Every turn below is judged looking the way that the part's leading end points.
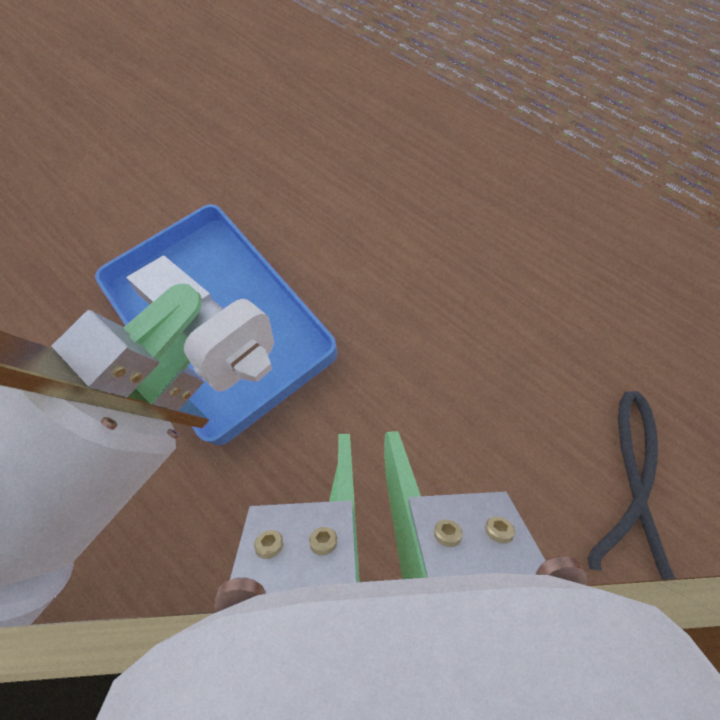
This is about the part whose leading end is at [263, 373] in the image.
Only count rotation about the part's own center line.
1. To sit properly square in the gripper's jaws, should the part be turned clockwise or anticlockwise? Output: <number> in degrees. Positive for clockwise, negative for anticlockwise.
+18
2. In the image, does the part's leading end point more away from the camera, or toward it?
Toward
